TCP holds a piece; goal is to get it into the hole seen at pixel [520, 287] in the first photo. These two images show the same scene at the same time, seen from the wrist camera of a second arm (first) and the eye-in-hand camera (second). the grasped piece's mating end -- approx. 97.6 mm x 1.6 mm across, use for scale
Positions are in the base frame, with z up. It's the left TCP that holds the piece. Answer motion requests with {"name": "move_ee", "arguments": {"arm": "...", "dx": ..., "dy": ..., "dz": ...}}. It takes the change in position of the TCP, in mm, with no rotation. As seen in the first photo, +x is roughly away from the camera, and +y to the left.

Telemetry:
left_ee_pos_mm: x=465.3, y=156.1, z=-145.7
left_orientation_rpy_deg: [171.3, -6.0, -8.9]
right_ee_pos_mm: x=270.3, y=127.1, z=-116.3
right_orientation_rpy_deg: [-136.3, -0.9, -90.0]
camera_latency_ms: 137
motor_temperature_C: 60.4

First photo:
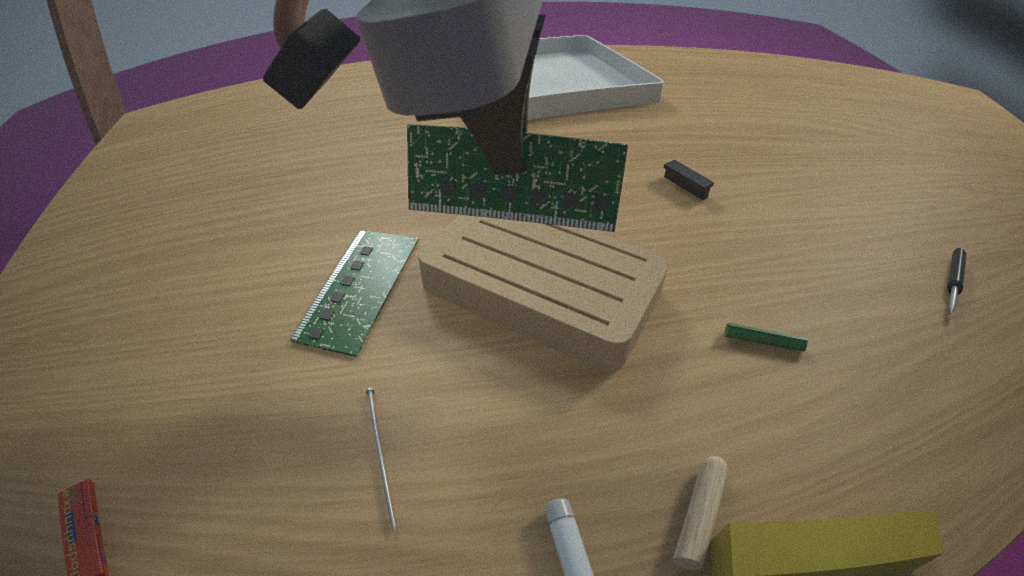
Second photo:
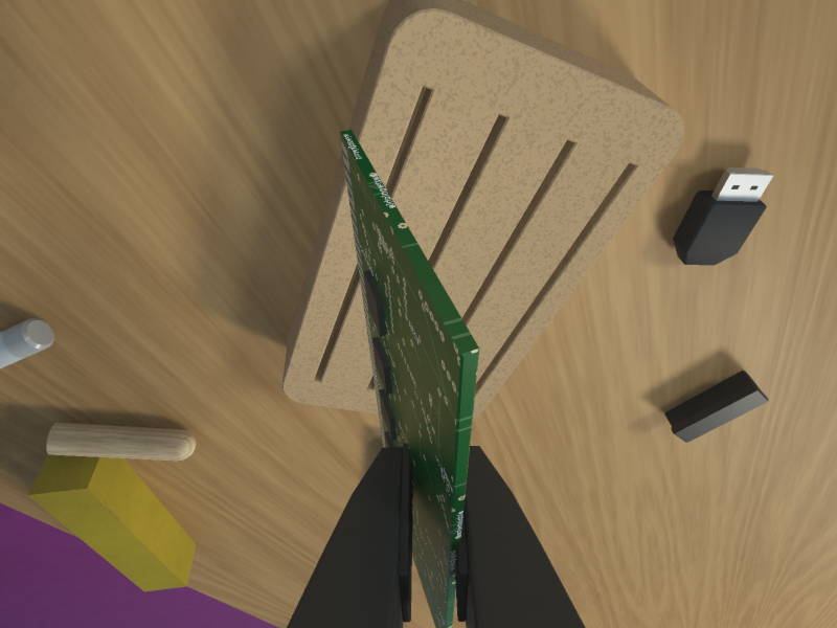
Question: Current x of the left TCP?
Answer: 465.3

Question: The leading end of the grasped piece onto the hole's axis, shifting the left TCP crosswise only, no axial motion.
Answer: {"name": "move_ee", "arguments": {"arm": "left", "dx": -4.0, "dy": -5.6, "dz": 0.0}}

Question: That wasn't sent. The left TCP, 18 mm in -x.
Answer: {"name": "move_ee", "arguments": {"arm": "left", "dx": -18.0, "dy": 0.0, "dz": 0.0}}
